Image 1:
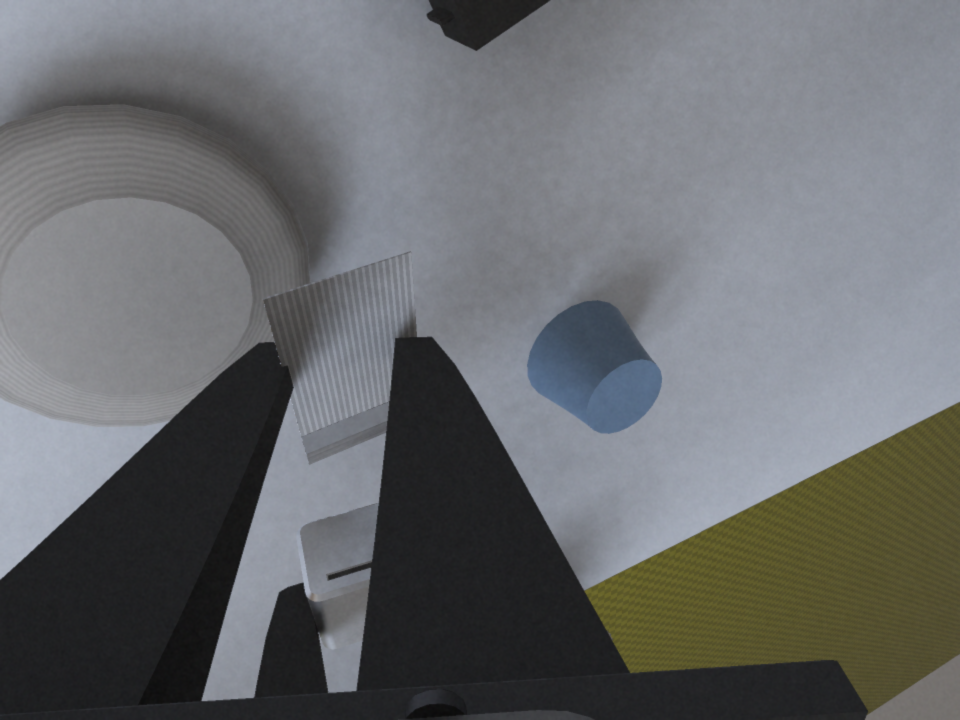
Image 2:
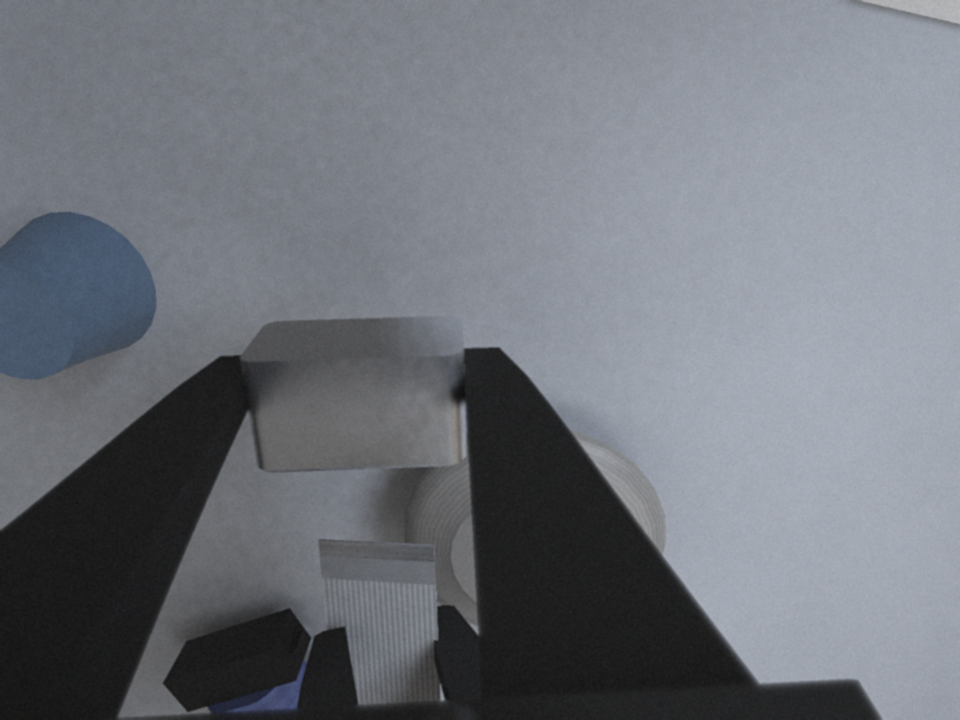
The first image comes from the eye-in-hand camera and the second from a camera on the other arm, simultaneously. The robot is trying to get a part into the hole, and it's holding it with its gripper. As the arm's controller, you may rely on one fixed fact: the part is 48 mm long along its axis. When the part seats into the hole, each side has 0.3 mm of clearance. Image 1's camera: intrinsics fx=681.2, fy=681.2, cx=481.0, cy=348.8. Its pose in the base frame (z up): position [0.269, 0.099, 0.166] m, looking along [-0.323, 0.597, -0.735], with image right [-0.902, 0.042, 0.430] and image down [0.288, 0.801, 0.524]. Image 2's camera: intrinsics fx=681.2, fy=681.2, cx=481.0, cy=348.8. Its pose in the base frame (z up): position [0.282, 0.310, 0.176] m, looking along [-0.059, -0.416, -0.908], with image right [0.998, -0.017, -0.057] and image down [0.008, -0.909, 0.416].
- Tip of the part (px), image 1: [367, 439]

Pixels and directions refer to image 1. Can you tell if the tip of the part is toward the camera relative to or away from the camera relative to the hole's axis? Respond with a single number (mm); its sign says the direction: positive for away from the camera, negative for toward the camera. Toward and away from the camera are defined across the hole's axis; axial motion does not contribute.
+12.1

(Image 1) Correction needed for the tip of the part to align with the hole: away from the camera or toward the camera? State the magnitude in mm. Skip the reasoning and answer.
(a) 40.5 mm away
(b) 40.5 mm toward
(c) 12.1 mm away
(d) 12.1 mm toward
d
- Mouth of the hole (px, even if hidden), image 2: [367, 459]

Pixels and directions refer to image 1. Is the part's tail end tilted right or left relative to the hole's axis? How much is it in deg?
Right, 0.5°
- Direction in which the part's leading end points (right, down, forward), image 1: [-0.02, 0.70, 0.72]
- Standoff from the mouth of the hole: 28.9 mm

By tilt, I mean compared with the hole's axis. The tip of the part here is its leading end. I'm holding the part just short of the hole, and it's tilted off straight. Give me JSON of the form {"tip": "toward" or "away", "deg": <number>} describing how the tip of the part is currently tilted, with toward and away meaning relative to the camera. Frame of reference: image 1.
{"tip": "away", "deg": 6.4}

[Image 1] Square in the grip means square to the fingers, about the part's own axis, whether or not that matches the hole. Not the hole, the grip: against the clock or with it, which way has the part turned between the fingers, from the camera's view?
against

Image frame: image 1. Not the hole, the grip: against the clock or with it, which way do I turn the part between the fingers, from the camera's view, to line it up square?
with

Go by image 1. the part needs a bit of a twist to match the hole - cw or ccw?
cw

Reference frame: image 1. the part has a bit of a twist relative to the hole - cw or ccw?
ccw
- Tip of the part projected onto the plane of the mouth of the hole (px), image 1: [381, 517]
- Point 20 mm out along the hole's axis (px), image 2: [374, 543]
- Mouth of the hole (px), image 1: [386, 559]
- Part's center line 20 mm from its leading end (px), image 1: [357, 380]
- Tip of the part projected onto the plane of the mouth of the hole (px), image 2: [366, 430]
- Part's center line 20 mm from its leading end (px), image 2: [380, 618]
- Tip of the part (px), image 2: [375, 542]
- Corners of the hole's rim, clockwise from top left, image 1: [327, 574], [442, 539], [443, 544], [328, 579]
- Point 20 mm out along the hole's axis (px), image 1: [377, 507]
